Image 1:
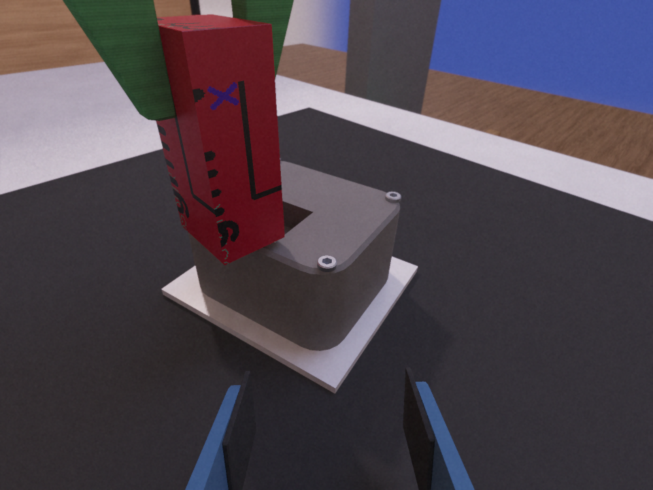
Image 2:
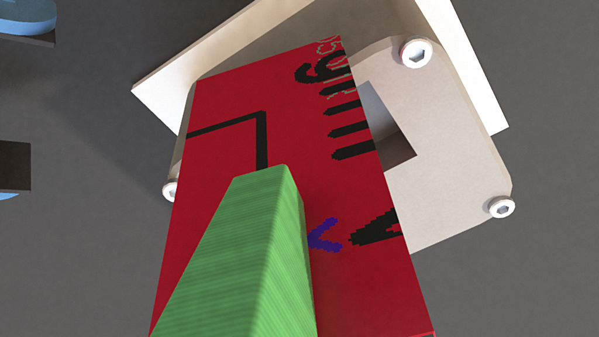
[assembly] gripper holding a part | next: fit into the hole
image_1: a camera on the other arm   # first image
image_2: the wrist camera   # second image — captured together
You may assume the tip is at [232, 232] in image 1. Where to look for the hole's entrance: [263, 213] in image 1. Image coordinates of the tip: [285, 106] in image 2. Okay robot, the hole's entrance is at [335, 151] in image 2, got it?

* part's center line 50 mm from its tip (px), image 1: [208, 81]
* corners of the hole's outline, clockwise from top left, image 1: [211, 215], [253, 190], [313, 212], [274, 242]
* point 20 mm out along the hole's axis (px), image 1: [259, 166]
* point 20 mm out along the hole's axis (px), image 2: [346, 212]
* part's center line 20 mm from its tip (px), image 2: [291, 165]
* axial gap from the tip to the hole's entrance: 2.6 mm
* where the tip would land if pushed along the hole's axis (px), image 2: [285, 99]
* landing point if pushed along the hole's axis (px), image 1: [233, 237]

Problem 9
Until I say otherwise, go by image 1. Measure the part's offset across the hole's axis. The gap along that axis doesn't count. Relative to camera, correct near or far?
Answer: Far

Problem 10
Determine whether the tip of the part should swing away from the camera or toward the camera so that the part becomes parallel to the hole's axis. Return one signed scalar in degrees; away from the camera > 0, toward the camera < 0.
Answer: 1

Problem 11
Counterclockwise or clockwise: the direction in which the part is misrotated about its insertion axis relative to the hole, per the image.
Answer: clockwise

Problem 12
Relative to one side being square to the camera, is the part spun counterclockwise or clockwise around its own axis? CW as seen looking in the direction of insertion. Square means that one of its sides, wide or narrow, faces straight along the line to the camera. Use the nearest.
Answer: counterclockwise

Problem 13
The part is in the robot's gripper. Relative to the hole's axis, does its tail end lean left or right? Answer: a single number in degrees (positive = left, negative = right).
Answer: 1

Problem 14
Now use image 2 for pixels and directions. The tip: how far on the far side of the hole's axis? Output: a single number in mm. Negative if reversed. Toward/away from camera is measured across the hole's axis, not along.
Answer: -15.8
